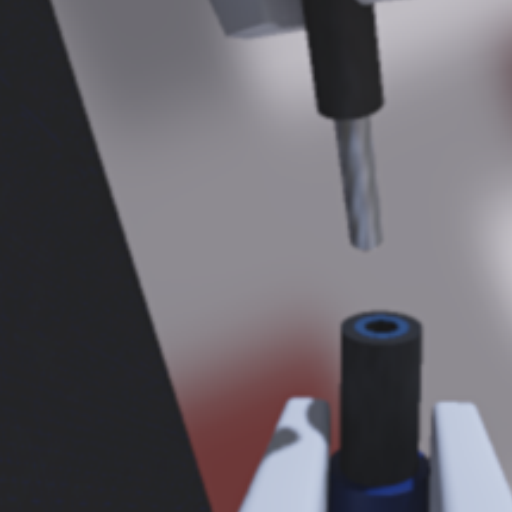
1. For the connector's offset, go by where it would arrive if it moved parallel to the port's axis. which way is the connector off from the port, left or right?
left

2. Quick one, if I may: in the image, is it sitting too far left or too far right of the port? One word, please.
left

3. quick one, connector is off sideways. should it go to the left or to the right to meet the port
to the right

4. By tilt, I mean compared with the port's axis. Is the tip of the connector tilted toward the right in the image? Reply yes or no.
yes

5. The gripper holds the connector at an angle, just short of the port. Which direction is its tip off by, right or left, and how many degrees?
Right, 6.3 degrees

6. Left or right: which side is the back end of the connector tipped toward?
Left

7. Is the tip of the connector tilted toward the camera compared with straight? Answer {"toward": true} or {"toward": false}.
{"toward": false}

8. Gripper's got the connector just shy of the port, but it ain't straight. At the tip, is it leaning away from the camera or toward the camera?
Away

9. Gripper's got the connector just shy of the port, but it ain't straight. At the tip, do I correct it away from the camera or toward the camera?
Toward

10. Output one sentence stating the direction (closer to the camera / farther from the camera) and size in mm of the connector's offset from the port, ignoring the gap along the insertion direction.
The connector is 2.9 mm closer to the camera.
